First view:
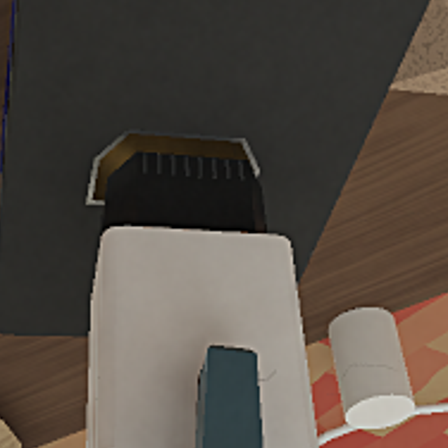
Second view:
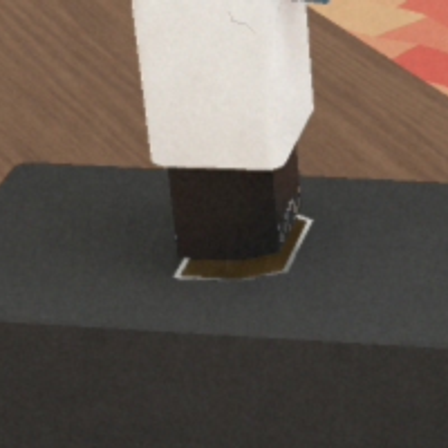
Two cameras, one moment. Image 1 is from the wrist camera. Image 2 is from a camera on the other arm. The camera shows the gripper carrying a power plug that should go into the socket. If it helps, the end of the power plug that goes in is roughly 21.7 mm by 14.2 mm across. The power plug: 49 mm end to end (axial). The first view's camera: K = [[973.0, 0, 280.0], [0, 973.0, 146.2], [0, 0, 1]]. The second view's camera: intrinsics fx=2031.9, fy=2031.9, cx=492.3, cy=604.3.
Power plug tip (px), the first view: [184, 188]
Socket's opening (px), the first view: [176, 172]
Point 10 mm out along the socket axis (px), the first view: [181, 228]
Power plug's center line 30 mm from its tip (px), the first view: [194, 378]
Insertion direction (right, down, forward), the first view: [-0.13, -0.74, 0.66]
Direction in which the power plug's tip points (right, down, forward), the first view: [-0.10, -0.73, 0.67]
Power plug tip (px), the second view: [243, 228]
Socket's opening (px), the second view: [247, 243]
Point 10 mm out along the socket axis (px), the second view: [240, 181]
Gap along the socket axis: 2.8 mm
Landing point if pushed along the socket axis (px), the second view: [245, 245]
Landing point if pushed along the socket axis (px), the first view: [183, 172]
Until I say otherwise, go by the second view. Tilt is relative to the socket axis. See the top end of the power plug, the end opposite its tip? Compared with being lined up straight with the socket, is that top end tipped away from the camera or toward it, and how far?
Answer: Away from the camera, 2 degrees.
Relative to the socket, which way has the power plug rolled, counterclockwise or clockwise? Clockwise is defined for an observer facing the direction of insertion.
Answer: Counterclockwise
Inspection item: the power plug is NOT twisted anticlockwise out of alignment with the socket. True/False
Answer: False
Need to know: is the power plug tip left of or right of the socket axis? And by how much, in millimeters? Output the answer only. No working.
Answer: Left, 0.3 mm
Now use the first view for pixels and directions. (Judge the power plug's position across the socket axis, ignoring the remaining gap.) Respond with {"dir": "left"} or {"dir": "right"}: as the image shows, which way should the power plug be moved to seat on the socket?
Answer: {"dir": "left"}
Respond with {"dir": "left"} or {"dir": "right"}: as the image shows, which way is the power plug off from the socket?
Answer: {"dir": "right"}
